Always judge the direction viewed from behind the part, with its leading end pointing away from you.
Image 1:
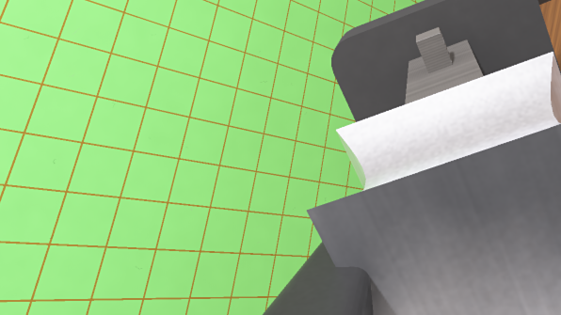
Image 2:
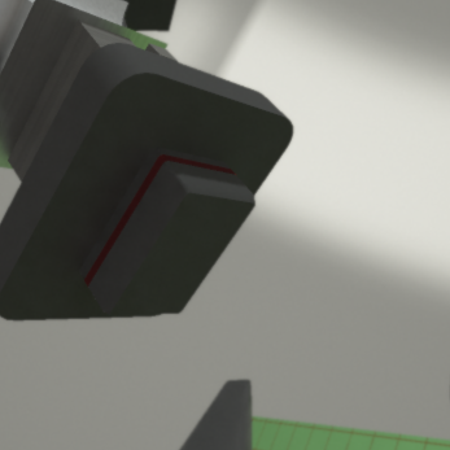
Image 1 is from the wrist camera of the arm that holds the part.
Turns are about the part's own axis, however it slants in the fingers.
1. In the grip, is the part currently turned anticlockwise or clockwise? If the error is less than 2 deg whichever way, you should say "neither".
Anticlockwise
